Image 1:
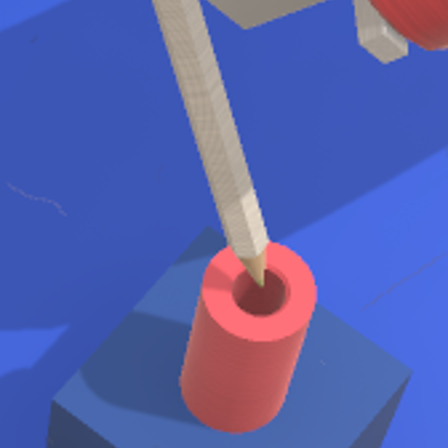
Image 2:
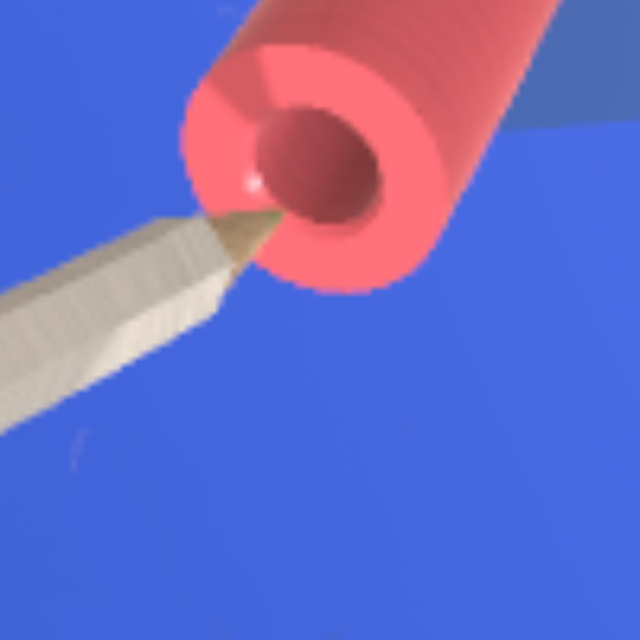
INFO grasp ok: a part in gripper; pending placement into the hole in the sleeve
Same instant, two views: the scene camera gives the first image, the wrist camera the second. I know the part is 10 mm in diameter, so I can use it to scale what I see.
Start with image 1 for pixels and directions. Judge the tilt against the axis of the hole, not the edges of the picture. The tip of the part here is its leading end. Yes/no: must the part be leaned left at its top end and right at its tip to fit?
no
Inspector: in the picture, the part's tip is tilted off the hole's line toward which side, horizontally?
Right
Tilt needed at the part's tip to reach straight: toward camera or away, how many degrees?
Away, 7°
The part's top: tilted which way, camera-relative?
Away from the camera.
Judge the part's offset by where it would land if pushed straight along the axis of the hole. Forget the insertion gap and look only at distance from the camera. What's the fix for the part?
Move it away from the camera.
